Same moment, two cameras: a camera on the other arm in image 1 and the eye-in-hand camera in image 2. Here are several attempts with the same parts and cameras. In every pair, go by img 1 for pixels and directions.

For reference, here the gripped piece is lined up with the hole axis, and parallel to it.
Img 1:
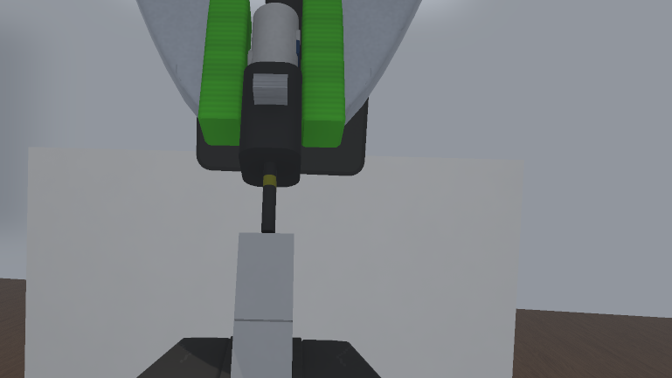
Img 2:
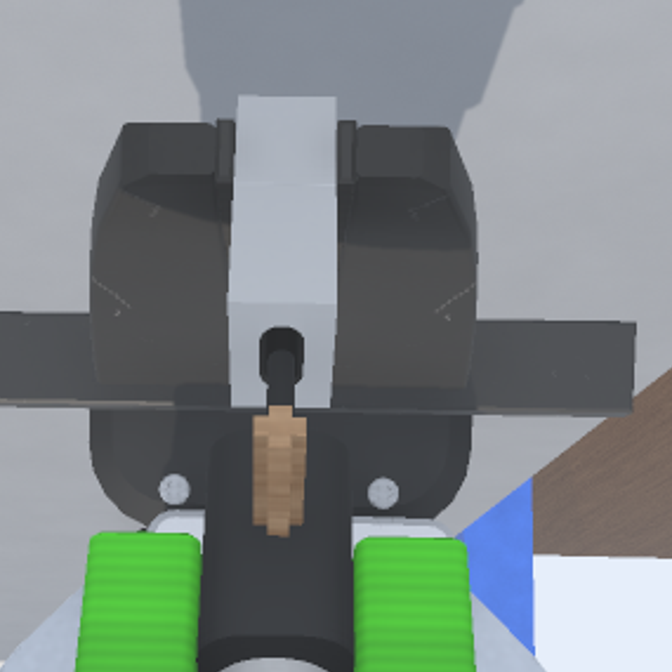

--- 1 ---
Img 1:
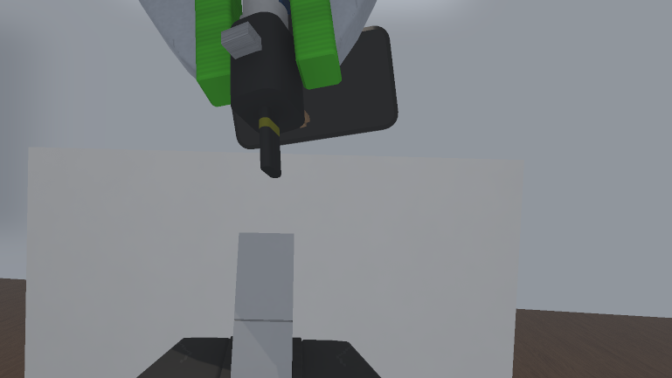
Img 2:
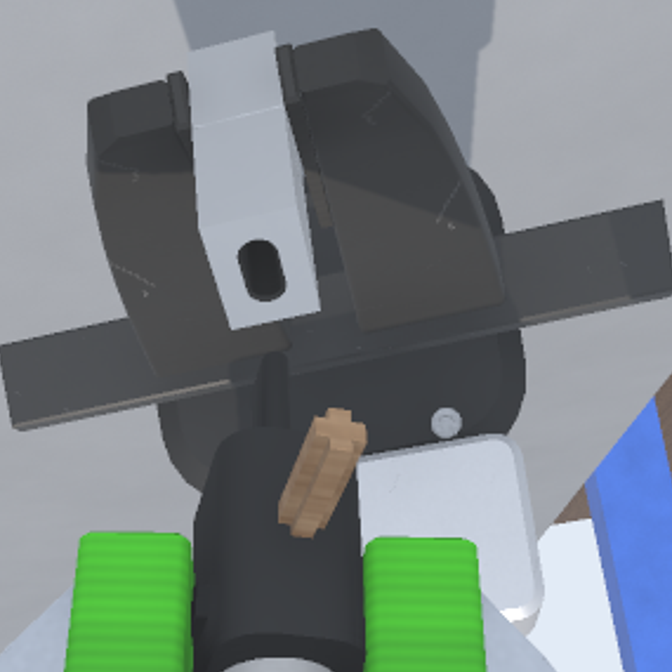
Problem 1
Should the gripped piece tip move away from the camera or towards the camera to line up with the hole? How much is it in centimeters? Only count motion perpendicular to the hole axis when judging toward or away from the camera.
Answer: towards, 0.21 cm

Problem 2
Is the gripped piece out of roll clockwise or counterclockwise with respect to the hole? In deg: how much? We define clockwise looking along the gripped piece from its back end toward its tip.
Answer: clockwise, 26°
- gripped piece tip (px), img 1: (271, 172)

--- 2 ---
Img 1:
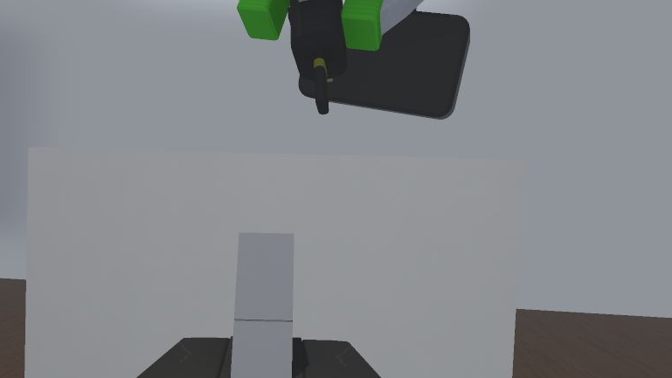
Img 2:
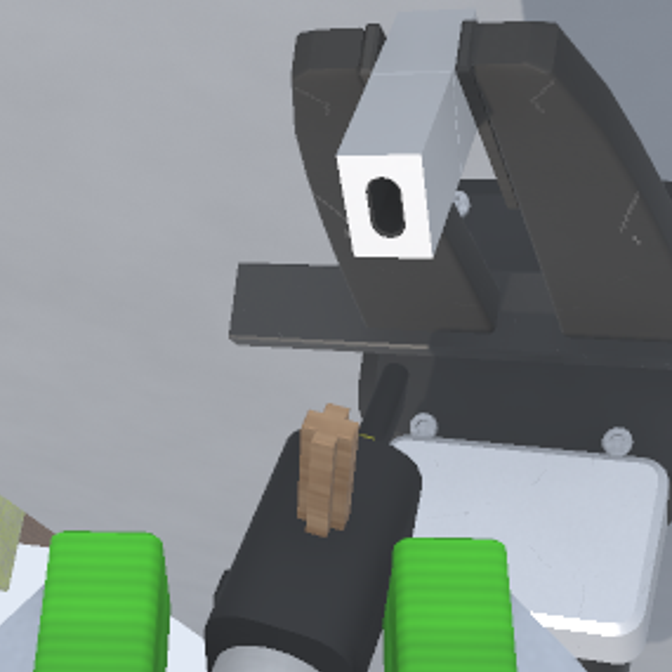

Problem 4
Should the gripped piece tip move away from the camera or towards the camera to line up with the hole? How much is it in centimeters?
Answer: towards, 0.67 cm

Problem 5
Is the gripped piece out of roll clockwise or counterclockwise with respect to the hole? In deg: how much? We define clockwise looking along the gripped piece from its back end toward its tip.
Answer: clockwise, 13°
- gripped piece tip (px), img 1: (322, 107)

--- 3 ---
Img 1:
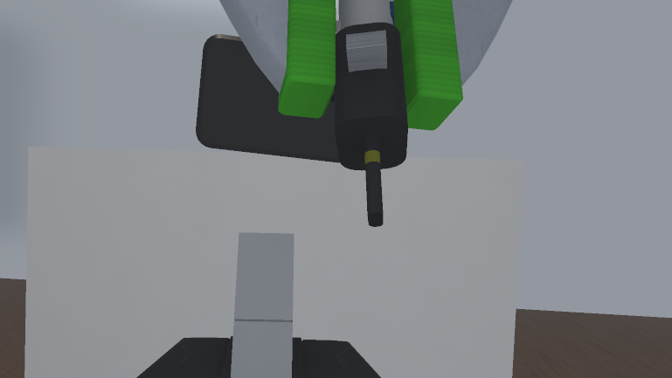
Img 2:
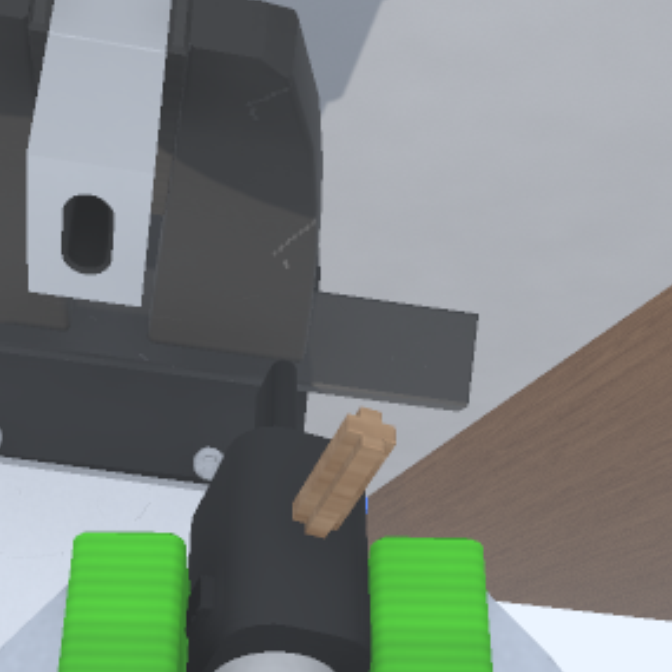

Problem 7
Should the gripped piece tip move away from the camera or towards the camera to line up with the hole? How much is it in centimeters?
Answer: away, 1.06 cm

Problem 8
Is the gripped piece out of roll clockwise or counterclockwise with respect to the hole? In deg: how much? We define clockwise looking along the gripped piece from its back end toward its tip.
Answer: clockwise, 11°
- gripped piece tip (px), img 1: (375, 219)

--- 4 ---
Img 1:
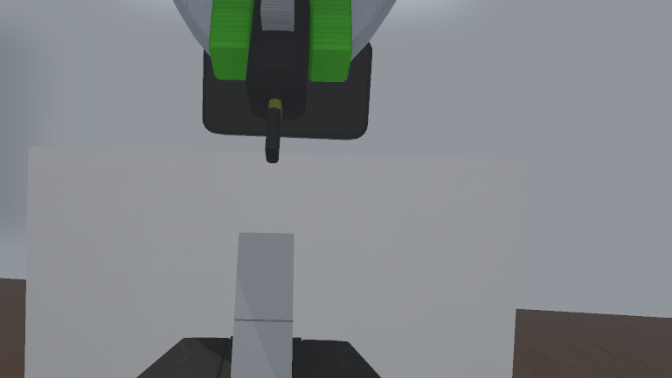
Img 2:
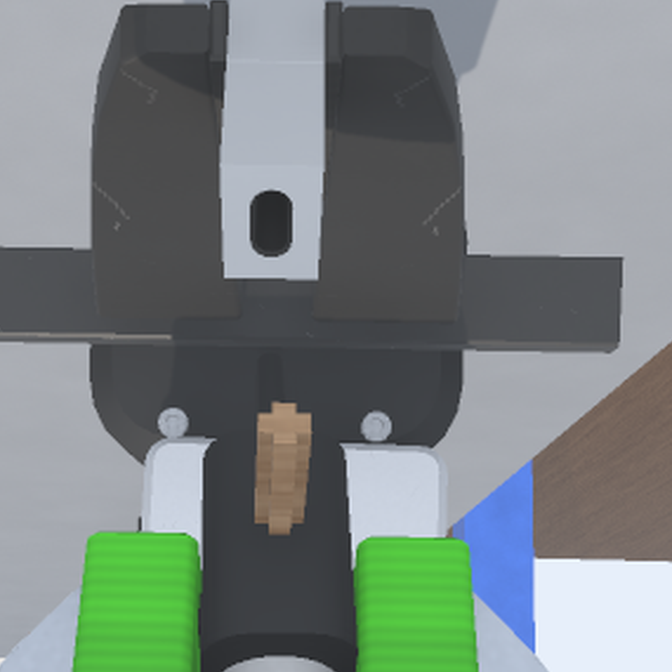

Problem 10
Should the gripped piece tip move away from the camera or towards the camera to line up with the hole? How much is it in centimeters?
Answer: away, 0.19 cm

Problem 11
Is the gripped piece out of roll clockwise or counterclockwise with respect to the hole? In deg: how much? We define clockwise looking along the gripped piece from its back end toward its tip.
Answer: clockwise, 2°
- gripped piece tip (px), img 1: (271, 156)

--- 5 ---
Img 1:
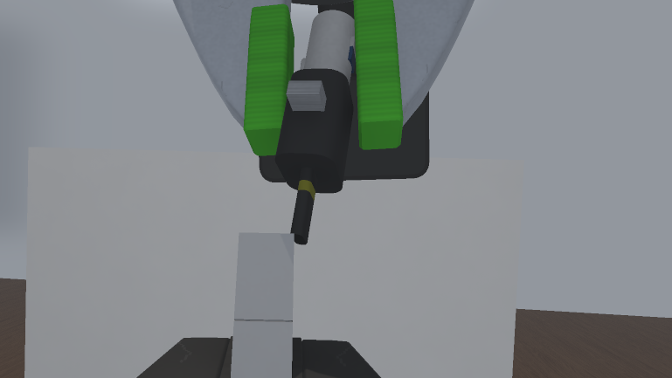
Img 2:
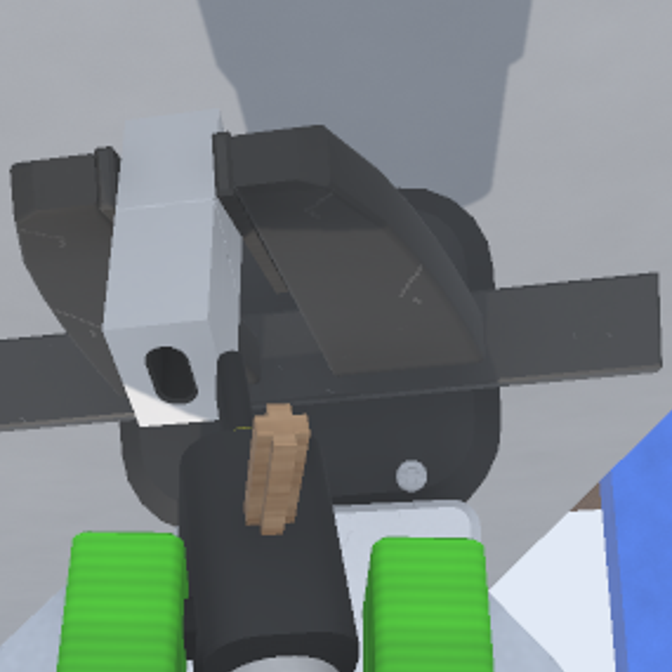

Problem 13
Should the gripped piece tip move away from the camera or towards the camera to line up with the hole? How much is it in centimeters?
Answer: towards, 0.11 cm

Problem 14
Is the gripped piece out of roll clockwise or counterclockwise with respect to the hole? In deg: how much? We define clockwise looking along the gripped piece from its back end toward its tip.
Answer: clockwise, 14°
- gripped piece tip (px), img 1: (298, 239)
